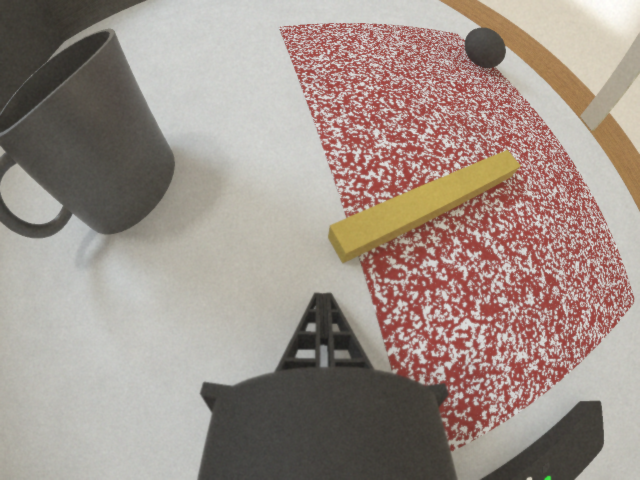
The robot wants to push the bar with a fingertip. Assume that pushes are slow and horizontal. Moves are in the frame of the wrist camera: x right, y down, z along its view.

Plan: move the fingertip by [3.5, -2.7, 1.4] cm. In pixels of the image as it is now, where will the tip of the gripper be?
[383, 244]

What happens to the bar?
It slides along with almost no turn.

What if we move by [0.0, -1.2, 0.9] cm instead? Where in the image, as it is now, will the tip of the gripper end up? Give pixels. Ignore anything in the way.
[322, 271]

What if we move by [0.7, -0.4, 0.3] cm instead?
[336, 288]

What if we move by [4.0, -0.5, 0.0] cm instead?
[398, 285]

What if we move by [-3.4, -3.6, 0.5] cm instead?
[258, 228]
